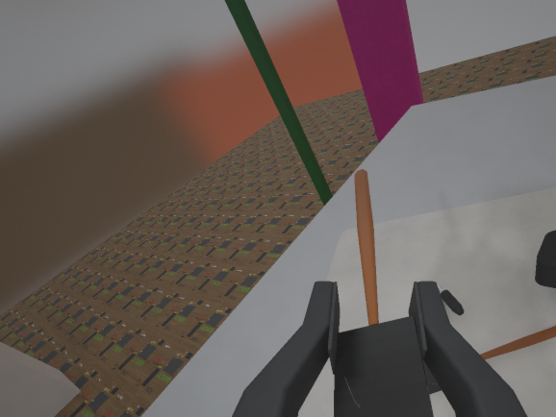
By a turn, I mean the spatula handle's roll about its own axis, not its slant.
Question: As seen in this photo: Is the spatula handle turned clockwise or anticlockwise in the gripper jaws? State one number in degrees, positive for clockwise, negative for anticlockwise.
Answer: -19
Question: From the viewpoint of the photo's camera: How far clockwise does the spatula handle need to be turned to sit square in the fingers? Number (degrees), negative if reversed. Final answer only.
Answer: 19
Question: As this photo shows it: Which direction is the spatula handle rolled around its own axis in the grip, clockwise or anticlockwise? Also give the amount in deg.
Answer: 19° anticlockwise
